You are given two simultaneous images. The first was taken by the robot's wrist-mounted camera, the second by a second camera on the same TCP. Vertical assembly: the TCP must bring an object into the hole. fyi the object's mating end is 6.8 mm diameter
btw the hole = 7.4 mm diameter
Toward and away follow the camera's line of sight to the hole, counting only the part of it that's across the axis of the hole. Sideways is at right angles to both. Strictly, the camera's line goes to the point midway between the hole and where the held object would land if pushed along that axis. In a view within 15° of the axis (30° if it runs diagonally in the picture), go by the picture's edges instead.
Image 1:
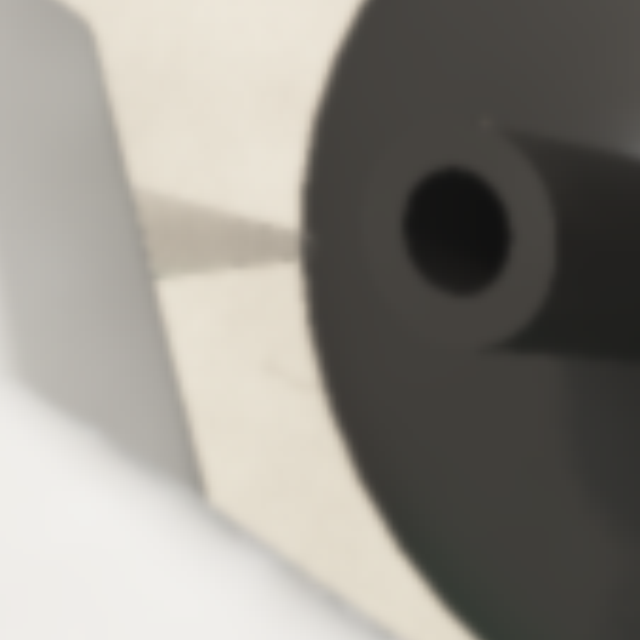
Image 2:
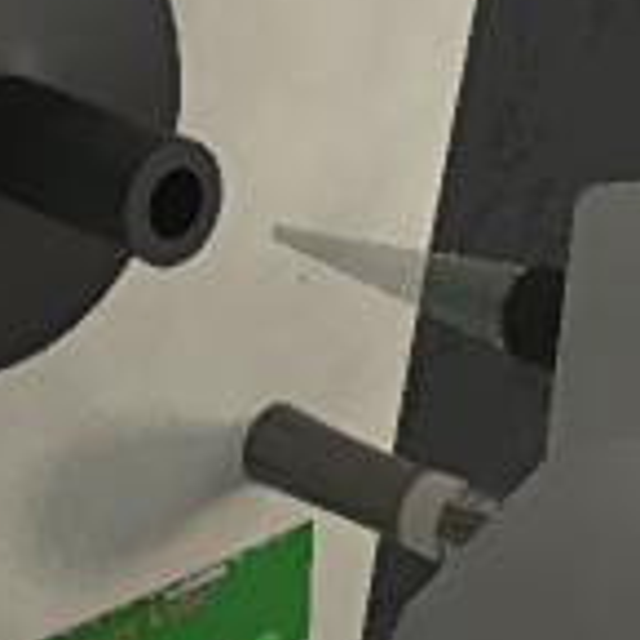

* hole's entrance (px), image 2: [176, 204]
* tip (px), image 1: [306, 247]
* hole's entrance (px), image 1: [456, 230]
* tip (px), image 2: [276, 231]
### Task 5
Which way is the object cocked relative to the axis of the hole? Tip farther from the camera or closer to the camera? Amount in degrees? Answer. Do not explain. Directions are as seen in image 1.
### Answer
closer, 1°
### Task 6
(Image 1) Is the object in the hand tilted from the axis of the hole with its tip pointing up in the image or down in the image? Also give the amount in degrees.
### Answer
up, 1°
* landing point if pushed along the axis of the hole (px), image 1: [433, 263]
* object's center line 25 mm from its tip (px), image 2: [506, 304]
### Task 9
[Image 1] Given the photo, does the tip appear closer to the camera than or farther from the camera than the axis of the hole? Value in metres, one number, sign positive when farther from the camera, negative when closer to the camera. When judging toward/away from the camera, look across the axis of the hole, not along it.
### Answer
0.001
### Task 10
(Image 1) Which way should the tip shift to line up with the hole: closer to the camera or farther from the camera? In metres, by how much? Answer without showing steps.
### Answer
closer, 0.001 m
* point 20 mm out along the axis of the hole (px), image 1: [282, 204]
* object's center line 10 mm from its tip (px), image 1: [204, 238]
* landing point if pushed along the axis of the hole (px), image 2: [163, 188]
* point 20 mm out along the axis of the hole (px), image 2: [331, 263]
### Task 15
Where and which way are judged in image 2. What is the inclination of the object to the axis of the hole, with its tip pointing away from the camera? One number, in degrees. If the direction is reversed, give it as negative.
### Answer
2
